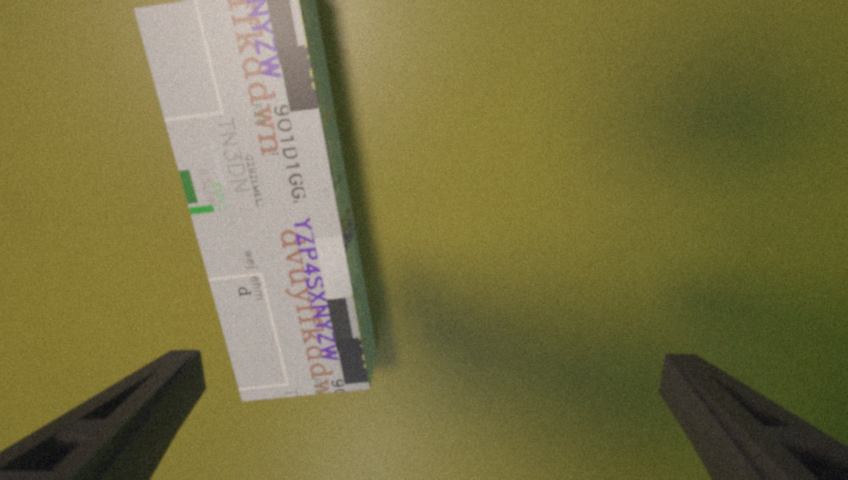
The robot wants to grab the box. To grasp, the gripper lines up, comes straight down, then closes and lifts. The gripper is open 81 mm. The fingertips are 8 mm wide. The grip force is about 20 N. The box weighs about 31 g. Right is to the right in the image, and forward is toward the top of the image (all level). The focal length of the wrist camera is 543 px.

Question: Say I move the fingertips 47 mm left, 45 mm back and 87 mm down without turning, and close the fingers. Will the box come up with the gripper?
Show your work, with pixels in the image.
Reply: Open fingertips: (186, 341) and (412, 343)
Their height above the table: 7 mm
Way in: clear.
The fingers overlap it by 17 mm from their tips.
Width at the pads: 43 mm
Once gripped, the pads press on it about 5° from head-on.
Weight: about 31 g
Center of mass: (276, 209), 51 mm horizontally from the middle of where it's gripped
The pads can hold that.
Answer: Yes
